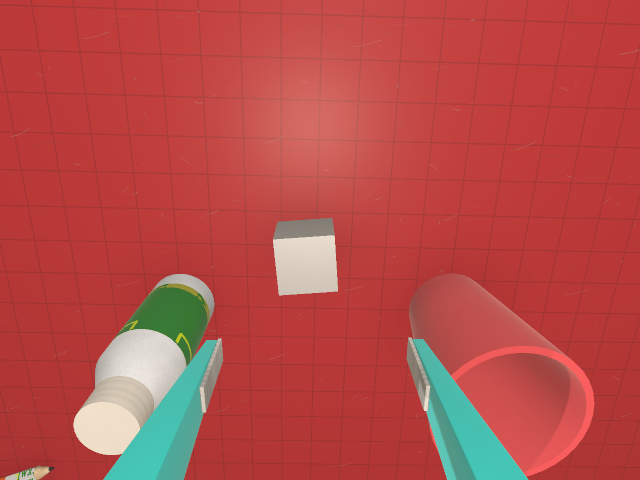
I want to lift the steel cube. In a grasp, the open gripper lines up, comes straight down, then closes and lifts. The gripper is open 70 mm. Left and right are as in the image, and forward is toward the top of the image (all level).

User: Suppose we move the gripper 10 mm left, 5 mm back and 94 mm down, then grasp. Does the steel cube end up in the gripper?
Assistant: Yes

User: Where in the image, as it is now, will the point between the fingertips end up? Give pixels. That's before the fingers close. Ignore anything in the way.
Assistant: [297, 266]

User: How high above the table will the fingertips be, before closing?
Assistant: 32 mm

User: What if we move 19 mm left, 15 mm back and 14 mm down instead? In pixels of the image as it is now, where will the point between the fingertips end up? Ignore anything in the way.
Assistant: [269, 362]

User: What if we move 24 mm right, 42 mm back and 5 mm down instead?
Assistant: [372, 429]
